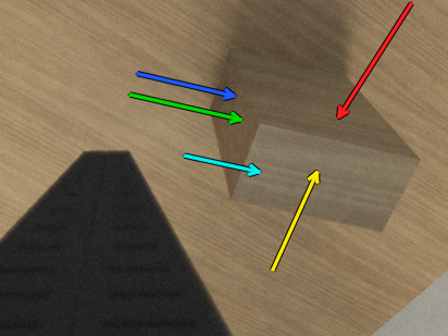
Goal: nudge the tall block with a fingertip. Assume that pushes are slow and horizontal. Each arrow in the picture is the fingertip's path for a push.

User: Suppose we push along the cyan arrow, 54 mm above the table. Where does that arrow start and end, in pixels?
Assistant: From (185, 155) to (258, 171)

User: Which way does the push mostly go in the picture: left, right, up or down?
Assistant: right

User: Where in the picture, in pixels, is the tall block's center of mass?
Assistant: (297, 130)

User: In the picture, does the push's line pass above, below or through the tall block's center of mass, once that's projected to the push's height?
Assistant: Below it

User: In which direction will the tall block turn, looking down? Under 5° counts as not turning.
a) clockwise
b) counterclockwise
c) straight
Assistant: b
